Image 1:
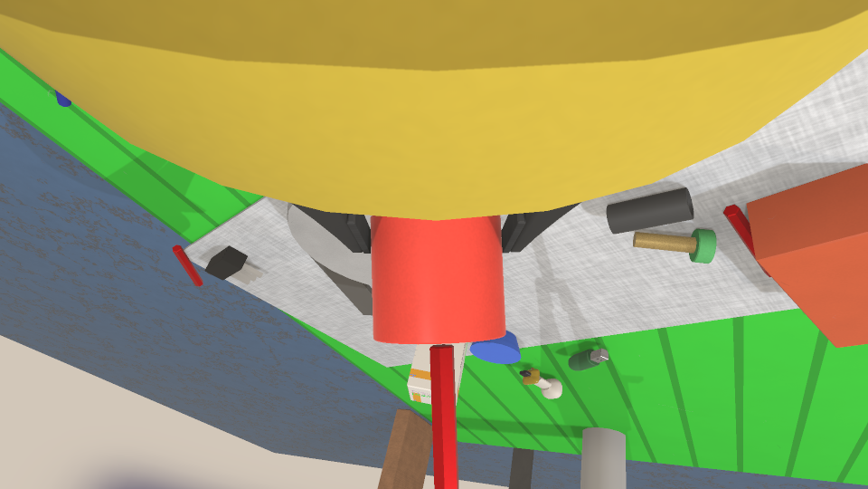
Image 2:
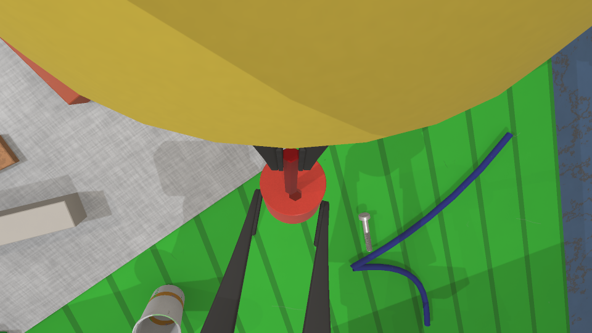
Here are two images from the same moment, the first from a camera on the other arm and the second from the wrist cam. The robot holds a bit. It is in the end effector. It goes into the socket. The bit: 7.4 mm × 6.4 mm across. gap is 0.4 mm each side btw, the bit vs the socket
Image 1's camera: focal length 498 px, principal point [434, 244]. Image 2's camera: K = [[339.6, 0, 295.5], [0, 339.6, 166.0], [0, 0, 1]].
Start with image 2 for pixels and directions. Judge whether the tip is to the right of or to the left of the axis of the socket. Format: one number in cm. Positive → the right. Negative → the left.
-0.26
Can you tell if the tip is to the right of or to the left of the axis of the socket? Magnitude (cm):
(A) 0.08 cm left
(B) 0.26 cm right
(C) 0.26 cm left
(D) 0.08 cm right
C
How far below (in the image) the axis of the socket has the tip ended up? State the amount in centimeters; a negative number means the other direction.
-0.27
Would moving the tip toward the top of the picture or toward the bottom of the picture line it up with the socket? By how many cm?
0.27 cm down
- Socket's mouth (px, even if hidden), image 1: [431, 339]
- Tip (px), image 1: [441, 345]
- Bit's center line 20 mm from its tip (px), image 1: [444, 416]
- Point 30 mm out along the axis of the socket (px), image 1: [434, 447]
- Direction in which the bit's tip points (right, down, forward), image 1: [-0.03, -1.00, 0.09]
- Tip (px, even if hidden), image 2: [290, 188]
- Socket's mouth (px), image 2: [295, 194]
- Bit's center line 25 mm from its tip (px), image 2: [290, 177]
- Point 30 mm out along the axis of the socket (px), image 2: [296, 181]
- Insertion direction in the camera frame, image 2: [-0.01, 0.29, 0.96]
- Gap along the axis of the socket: 0.21 cm
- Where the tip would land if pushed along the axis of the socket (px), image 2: [290, 189]
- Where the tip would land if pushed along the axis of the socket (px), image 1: [441, 338]
